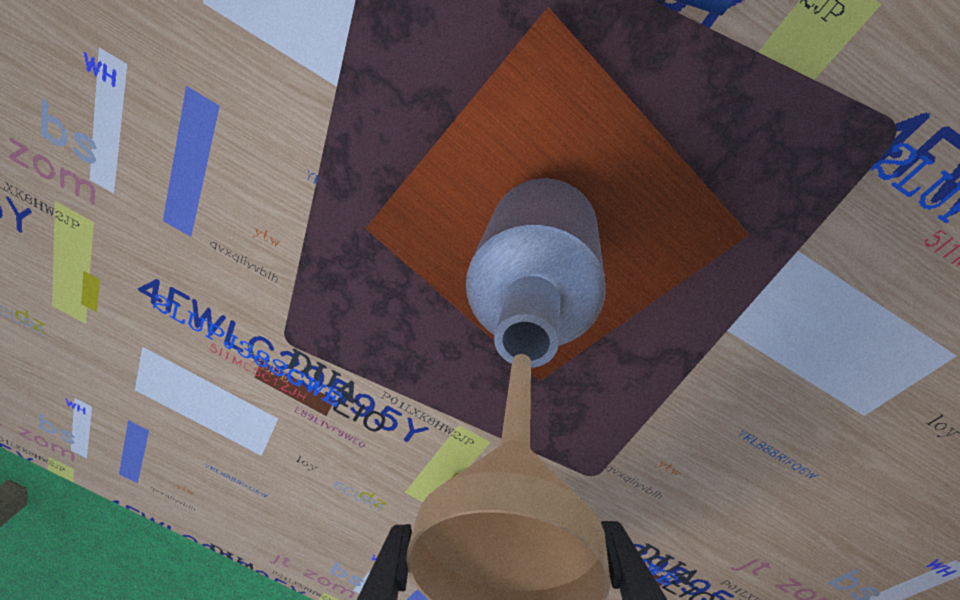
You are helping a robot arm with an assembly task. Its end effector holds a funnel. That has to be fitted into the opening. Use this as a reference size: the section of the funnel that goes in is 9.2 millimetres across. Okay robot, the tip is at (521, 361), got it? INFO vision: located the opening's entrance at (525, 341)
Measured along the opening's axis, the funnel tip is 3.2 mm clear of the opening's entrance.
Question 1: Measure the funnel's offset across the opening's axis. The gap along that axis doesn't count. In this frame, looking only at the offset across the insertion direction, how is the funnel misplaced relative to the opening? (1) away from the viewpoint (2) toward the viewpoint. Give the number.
1

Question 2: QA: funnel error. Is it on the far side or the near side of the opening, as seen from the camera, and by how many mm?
Far side, 8 mm

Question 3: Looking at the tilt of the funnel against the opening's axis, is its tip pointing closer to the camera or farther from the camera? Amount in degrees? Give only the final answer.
0°

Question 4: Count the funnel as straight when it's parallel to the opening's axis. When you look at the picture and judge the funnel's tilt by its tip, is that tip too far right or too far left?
The tip is too far left.

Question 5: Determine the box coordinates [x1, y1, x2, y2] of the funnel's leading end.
[512, 354, 530, 369]

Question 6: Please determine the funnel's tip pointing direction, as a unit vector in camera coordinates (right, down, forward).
[0.13, -0.48, 0.87]

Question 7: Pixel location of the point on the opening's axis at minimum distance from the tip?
(525, 346)

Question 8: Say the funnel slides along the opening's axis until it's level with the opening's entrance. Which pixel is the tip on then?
(522, 357)
